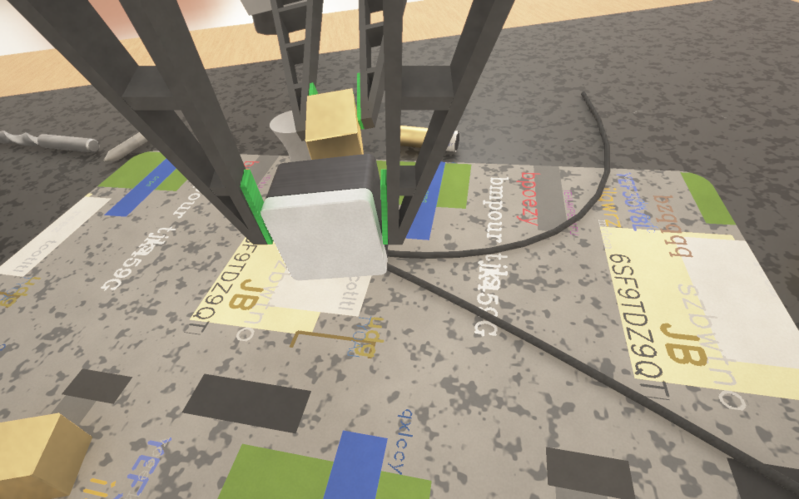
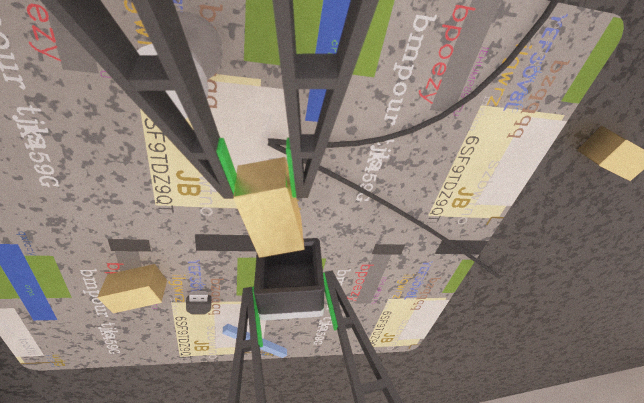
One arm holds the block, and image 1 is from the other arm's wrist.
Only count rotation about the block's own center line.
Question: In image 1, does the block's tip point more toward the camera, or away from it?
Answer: toward
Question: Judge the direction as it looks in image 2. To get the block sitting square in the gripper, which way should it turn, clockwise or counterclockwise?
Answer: clockwise
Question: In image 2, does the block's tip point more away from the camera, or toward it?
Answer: away
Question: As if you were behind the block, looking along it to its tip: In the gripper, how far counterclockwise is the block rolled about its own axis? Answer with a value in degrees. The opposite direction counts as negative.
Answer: 6
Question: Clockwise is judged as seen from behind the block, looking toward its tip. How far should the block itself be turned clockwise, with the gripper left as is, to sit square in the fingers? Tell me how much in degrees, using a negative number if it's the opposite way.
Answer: 6
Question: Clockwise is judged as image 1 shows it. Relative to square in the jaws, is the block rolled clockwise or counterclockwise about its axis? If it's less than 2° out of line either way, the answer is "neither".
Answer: clockwise
